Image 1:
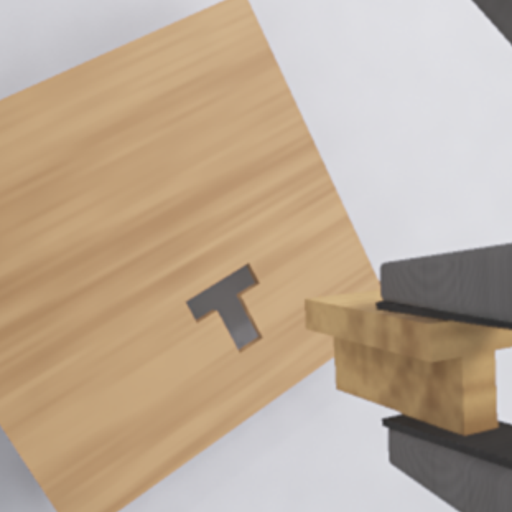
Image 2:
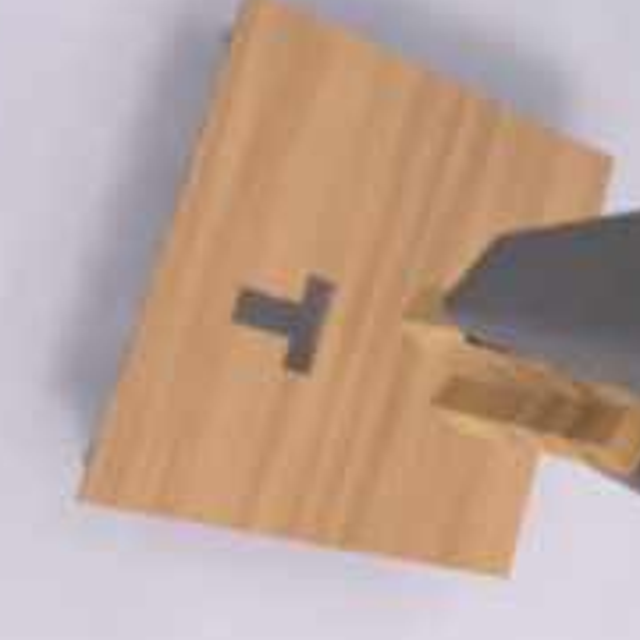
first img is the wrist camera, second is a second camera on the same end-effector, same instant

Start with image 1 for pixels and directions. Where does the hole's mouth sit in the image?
(234, 314)

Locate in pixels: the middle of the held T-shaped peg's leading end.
(348, 340)

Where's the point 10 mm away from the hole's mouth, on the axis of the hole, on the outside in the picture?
(252, 319)

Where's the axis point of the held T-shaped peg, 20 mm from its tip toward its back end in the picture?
(410, 356)

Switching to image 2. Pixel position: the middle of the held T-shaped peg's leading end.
(449, 342)

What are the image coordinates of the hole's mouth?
(280, 316)

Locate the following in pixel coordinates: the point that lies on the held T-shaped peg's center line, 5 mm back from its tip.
(468, 346)

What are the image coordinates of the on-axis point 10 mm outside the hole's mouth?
(305, 320)

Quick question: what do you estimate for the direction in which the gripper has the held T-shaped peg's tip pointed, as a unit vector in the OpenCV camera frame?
[-0.60, 0.01, 0.80]

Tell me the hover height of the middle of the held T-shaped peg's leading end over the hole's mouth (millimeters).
53.1

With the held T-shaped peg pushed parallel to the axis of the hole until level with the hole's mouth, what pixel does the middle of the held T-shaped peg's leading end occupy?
(287, 317)

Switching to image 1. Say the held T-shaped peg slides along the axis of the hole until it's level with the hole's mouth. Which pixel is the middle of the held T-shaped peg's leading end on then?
(232, 309)

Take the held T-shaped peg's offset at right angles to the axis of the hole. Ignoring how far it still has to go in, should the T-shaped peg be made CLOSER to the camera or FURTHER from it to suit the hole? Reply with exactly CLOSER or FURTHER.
FURTHER

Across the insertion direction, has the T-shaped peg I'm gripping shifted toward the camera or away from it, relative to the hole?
It has shifted toward the camera.

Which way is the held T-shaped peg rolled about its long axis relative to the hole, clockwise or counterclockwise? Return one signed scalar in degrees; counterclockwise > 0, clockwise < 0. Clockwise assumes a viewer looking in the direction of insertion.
-25

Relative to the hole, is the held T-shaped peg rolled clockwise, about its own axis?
Yes

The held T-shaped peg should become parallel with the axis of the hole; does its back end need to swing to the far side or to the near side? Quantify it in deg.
0°
